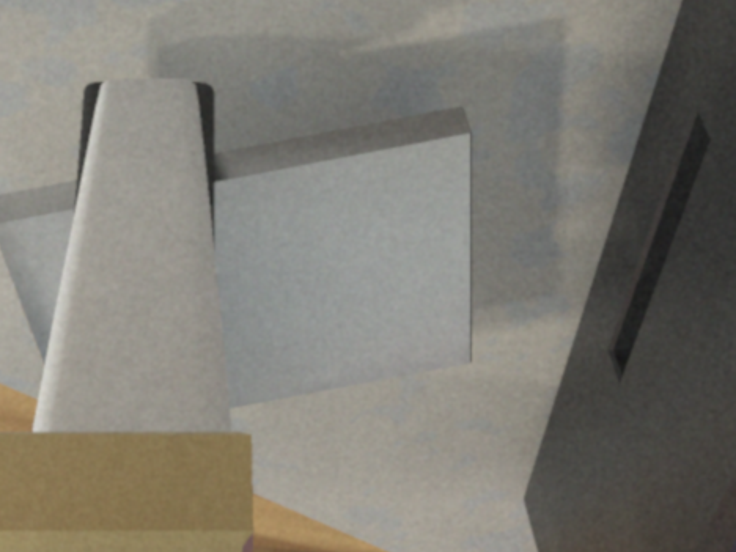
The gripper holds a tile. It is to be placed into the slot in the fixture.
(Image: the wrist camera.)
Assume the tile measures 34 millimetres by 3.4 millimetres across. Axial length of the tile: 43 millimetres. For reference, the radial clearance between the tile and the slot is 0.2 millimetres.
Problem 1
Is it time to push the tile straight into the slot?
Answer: Not yet. Swing the tile's rear end 7 degrees toward the top of the picture and 5 degrees nearer to the camera, pivoting on its leading end. Shift the tile 2.3 mm toward the bottom of the picture and 2.5 mm nearer to the camera. Then guide it straight in.
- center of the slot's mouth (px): [653, 255]
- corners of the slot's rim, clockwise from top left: [694, 108], [707, 139], [619, 379], [609, 350]
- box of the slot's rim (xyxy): [609, 108, 707, 379]
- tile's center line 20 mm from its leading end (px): [262, 284]
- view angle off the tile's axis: 82 degrees
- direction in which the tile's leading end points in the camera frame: [0.98, -0.19, -0.03]
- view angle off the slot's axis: 70 degrees
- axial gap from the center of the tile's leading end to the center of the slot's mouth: 17.2 mm
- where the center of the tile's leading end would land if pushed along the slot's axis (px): [642, 232]
